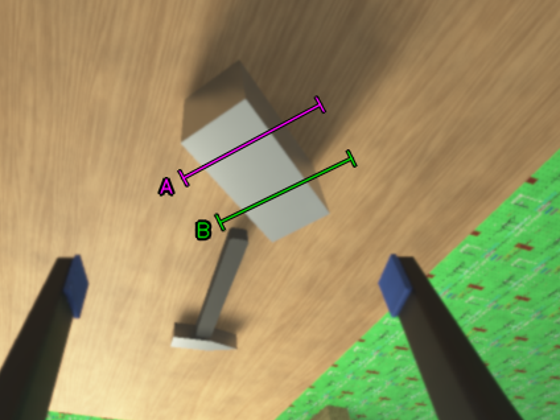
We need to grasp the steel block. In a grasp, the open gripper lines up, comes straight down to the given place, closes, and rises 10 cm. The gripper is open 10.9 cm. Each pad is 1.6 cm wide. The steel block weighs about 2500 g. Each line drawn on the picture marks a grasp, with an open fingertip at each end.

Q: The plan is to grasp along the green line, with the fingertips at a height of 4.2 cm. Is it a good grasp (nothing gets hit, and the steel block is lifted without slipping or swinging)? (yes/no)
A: no
